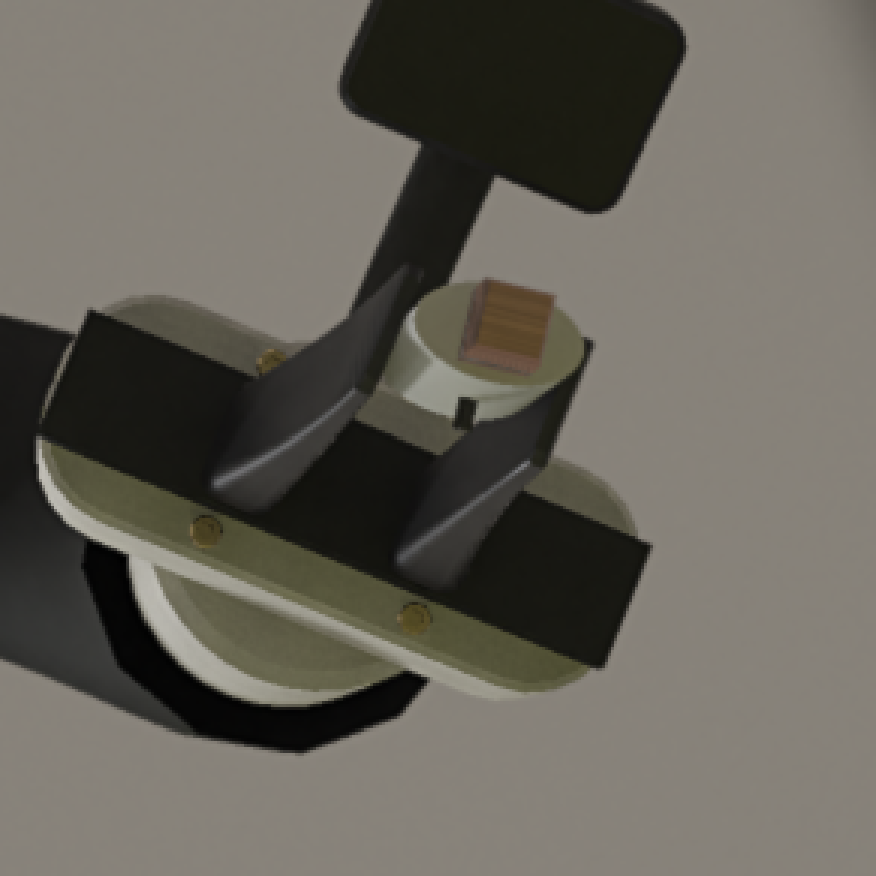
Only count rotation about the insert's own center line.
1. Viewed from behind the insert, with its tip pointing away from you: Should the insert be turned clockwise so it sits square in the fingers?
No
